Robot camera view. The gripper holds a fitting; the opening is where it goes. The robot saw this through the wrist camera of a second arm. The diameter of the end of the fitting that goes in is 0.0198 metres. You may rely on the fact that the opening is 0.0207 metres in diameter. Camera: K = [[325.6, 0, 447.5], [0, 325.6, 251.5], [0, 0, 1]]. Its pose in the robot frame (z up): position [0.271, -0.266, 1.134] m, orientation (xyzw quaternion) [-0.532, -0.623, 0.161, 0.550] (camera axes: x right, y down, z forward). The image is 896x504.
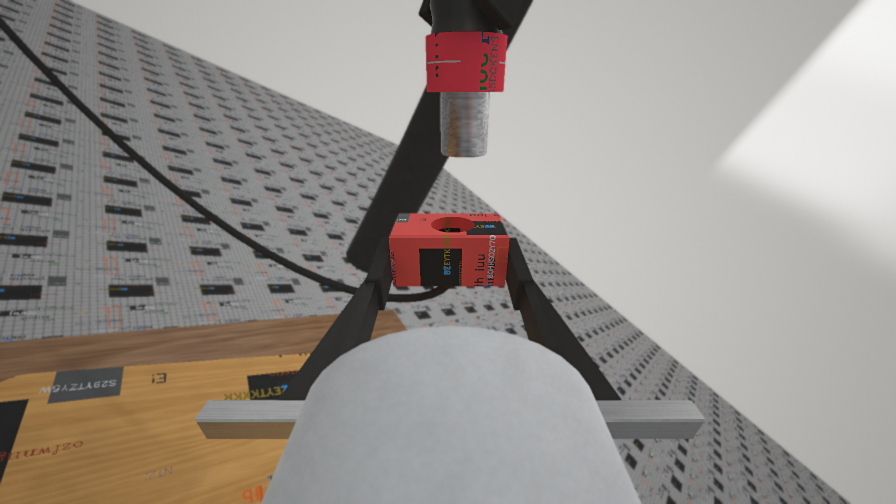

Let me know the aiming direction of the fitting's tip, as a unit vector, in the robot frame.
[0.06, 0.51, -0.86]
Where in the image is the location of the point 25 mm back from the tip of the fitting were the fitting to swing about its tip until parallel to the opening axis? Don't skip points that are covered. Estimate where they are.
[465, 89]
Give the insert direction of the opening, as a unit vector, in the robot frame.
[0.06, 0.51, -0.86]
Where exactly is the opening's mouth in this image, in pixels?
[452, 224]
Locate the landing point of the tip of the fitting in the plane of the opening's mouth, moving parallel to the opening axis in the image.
[462, 223]
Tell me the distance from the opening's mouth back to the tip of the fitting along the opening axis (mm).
32.2
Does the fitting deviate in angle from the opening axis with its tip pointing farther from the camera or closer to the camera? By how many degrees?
0 degrees
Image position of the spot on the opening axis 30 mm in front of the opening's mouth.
[453, 159]
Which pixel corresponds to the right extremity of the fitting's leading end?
[485, 153]
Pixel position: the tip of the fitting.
[463, 153]
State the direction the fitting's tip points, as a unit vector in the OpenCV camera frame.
[0.00, 0.90, 0.44]
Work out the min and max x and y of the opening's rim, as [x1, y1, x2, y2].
[430, 216, 474, 232]
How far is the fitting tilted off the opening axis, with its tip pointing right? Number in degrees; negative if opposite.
0
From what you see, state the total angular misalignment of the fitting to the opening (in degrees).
0
